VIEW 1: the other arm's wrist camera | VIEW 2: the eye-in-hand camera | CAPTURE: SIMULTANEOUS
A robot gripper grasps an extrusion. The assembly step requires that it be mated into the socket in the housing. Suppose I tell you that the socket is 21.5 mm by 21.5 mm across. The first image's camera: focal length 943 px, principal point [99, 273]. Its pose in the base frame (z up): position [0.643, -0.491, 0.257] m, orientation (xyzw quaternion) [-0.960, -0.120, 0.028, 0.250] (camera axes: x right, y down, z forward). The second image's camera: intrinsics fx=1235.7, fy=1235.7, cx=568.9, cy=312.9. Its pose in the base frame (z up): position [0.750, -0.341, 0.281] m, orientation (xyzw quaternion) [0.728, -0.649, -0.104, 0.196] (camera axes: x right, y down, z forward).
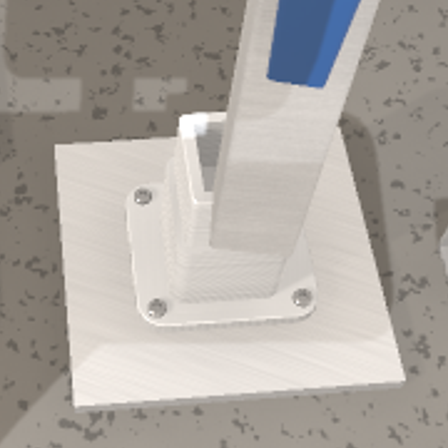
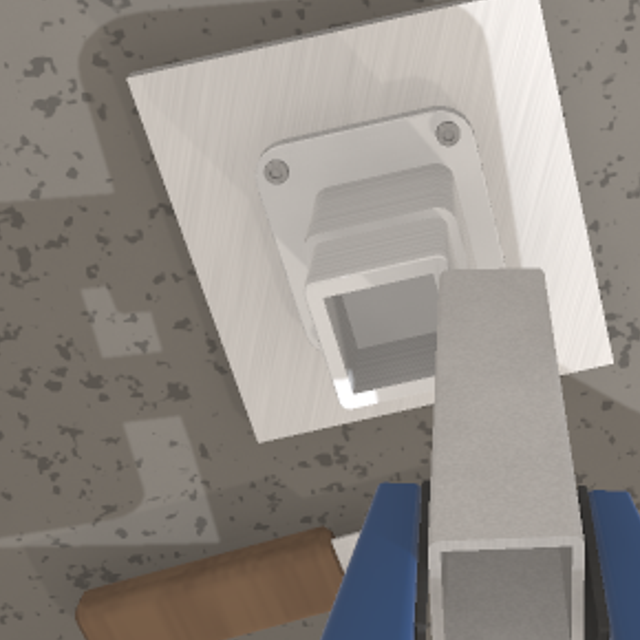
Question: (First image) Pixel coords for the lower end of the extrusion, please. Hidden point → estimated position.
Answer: [252, 218]
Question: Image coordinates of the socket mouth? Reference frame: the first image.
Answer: [240, 154]
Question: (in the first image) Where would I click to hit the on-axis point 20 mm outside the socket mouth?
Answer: [252, 103]
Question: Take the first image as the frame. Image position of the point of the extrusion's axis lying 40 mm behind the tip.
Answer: [280, 109]
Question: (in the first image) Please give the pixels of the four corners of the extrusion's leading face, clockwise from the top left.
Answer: [213, 180], [294, 188], [293, 257], [209, 248]
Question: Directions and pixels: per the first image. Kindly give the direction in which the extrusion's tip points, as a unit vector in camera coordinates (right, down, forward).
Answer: [0.00, 0.51, 0.86]
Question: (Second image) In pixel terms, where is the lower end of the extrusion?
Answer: [493, 316]
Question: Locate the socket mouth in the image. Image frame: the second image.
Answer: [392, 335]
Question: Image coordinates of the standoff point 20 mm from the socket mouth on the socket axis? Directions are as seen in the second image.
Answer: [389, 383]
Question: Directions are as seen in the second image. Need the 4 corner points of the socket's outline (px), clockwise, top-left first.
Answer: [322, 298], [433, 273], [459, 370], [353, 394]
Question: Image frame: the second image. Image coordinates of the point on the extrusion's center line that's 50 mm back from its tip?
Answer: [500, 452]
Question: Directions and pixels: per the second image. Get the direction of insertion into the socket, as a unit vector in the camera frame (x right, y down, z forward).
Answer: [-0.10, -0.42, 0.90]
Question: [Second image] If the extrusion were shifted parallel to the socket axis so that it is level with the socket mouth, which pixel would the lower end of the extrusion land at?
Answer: [492, 314]
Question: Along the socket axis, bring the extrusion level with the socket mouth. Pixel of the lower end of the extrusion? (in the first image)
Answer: [252, 220]
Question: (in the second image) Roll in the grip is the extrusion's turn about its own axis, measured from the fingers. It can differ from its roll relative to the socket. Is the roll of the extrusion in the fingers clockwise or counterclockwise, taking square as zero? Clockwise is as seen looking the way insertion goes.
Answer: Counterclockwise
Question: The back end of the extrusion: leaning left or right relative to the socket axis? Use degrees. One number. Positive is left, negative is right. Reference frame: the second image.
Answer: 1
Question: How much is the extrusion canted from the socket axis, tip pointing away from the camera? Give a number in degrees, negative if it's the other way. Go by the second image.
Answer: 0
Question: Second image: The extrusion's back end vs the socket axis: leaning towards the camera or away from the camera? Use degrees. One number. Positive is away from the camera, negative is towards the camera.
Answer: 0
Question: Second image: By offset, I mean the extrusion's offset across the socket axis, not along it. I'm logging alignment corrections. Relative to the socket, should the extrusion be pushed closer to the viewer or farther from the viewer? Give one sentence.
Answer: It should be pushed farther from the viewer.
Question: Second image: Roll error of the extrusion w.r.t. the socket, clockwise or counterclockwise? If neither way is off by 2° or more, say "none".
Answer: Clockwise
